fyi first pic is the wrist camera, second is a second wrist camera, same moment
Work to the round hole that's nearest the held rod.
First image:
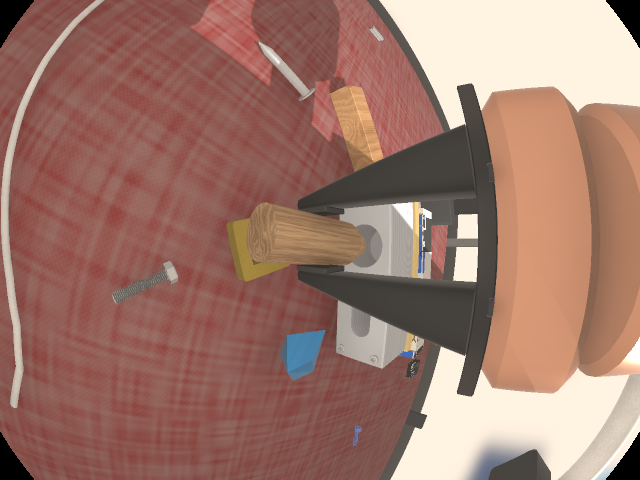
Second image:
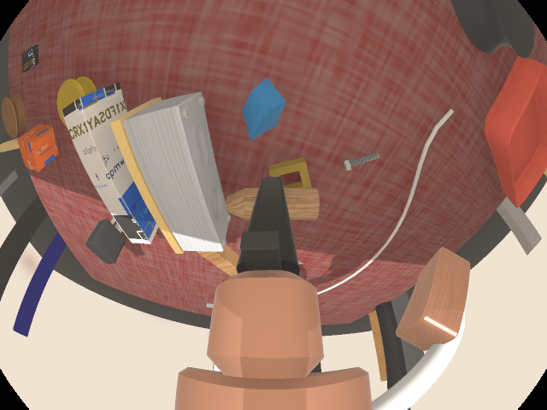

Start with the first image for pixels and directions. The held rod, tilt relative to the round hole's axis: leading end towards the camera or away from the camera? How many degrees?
Towards, 1°

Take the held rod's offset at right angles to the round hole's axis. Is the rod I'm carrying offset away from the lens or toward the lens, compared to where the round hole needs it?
It's offset toward the lens.

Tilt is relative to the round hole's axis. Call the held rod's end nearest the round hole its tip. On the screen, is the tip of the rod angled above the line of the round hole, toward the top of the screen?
No

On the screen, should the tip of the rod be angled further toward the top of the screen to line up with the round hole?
Yes

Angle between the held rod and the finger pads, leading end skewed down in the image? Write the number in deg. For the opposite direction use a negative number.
6
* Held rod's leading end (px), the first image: [358, 245]
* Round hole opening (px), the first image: [363, 246]
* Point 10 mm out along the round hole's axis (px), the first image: [353, 245]
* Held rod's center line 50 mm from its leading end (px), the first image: [283, 235]
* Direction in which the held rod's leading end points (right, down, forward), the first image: [0.70, 0.10, 0.70]
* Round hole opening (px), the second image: [216, 202]
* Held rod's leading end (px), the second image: [227, 203]
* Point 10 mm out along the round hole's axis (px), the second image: [230, 202]
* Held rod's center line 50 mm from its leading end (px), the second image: [300, 203]
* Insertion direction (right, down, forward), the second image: [-1.00, 0.04, 0.02]
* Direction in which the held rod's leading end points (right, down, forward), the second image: [-1.00, 0.00, -0.05]
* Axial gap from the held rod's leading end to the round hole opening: 7.9 mm
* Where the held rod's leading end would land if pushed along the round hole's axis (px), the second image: [216, 204]
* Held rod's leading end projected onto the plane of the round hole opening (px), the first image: [365, 246]

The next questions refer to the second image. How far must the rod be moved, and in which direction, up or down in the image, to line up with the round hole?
1.1 mm up
